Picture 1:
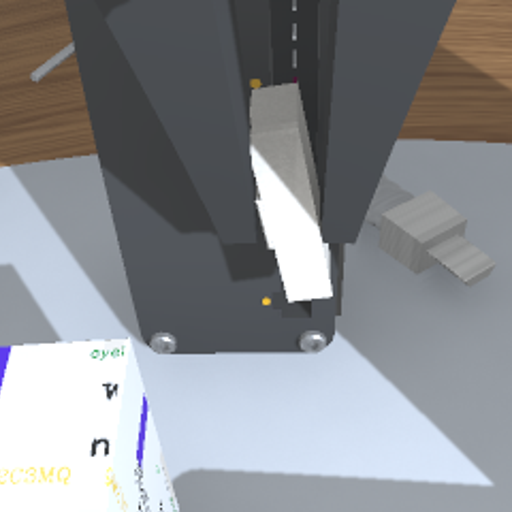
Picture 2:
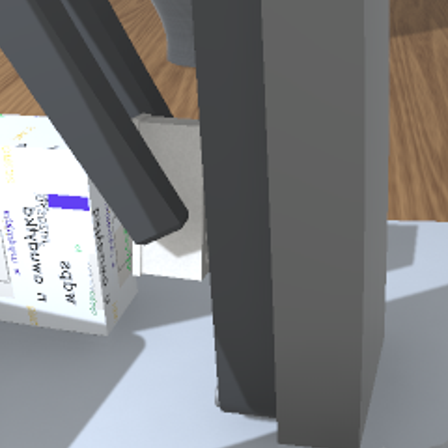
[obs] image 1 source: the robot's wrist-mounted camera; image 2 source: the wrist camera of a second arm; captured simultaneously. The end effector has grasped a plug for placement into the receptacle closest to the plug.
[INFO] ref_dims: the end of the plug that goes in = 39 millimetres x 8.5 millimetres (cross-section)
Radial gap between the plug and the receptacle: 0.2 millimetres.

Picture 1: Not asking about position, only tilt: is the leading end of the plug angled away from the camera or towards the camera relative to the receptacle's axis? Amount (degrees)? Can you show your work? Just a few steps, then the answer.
If it were straight, the plug would be seen about 36° from end-on
It's seen about 34° from end-on
Its back end leans 36 - 34 = 2° towards the camera, so its leading end points away from the camera
Answer: away, 2 deg

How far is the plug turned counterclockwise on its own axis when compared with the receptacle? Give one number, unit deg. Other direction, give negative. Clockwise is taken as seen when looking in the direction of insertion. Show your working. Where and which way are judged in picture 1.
Across its leading end, its midline runs from (272, 170) to (314, 164)
Matched to the receptacle, that would run from (272, 167) to (314, 167)
So it's rolled about 10° counterclockwise
Answer: 10

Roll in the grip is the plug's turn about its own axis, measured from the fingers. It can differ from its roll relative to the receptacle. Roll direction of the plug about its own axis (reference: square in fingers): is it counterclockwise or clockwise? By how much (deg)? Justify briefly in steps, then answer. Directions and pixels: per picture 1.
Across its leading end, its midline runs from (272, 170) to (314, 164)
Square in the fingers, that would run from (272, 167) to (314, 167)
So it's rolled about 10° counterclockwise
Answer: counterclockwise, 10 deg

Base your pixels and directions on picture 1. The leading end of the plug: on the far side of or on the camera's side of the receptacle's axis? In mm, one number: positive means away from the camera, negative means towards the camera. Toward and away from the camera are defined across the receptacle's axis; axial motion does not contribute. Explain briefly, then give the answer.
Picture 1: leading end at (293, 167), receptacle at (294, 82)
Picture 2: leading end at (208, 201), receptacle at (212, 131)
Let g be the gap along the axis, d the offset away from picture 1's camera, and s the offset to the right in picture 1
s ≈ 0.0 mm
In picture 1 it looks 17.5 mm out along the axis: 0.49 g + 0.87 d = 17.5
In picture 2 it looks 0.4 mm out along the axis: 0.96 g - 0.11 d + 0.26 s = 0.4
Solving: g = 2.6 mm, d = 18.7 mm
Answer: 18.7
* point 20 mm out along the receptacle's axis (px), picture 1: (293, 138)
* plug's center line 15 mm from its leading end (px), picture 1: (292, 211)
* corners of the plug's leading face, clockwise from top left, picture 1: (252, 88), (297, 81), (328, 236), (289, 241)
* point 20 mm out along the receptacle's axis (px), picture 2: (134, 127)
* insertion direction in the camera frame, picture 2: [0.96, 0.03, -0.27]
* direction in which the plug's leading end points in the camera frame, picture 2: [0.96, 0.05, -0.26]
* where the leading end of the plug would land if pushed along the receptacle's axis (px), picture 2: (217, 201)
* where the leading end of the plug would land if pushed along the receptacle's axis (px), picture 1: (293, 160)
